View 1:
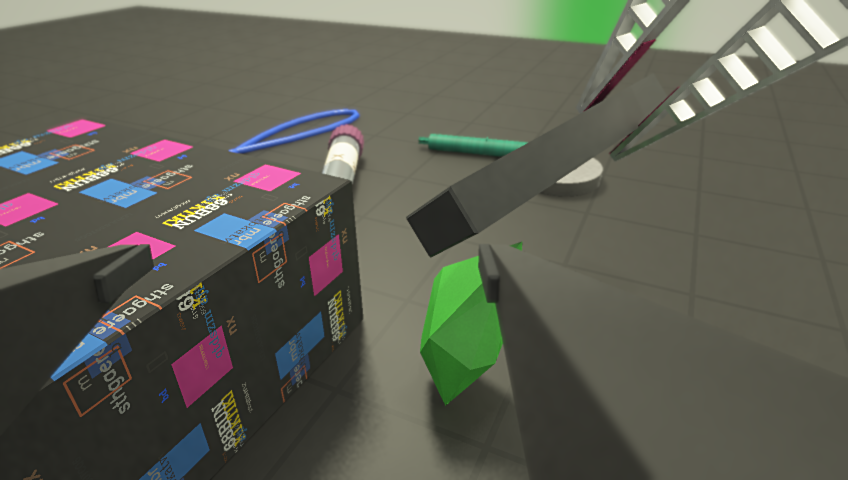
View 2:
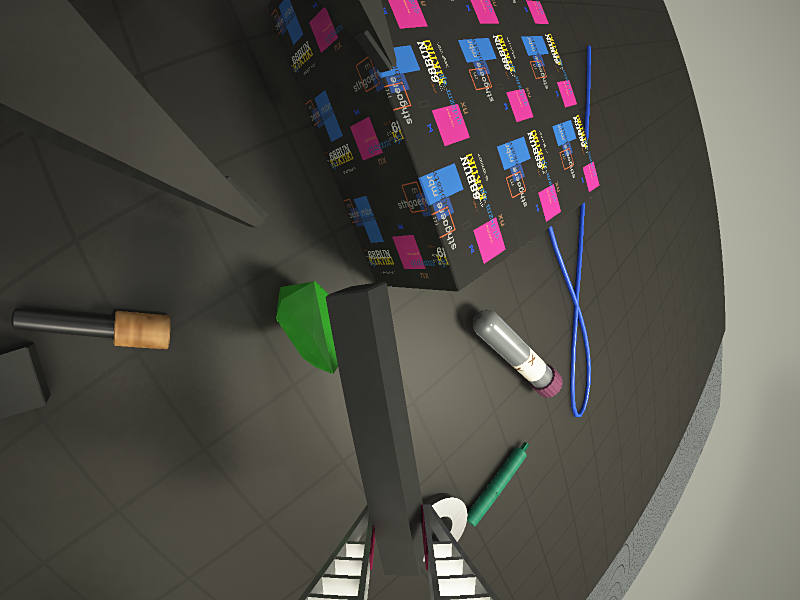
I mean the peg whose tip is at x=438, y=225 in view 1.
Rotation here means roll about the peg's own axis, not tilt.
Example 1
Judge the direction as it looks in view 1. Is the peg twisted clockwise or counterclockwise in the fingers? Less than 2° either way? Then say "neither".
clockwise
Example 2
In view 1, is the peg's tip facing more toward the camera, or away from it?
toward
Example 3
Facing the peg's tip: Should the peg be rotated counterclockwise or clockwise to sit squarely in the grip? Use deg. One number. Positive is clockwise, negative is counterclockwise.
-11.9
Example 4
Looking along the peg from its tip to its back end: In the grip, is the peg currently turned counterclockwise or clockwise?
clockwise
